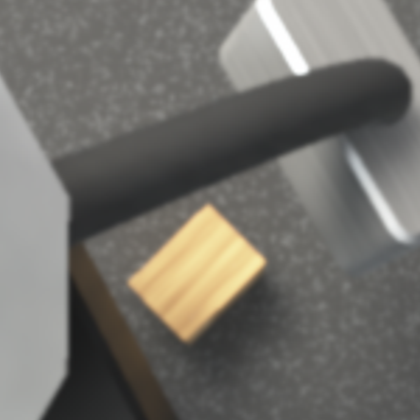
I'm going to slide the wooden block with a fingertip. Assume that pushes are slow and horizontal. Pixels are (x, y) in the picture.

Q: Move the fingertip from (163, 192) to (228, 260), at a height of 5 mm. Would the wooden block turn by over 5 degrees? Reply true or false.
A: true
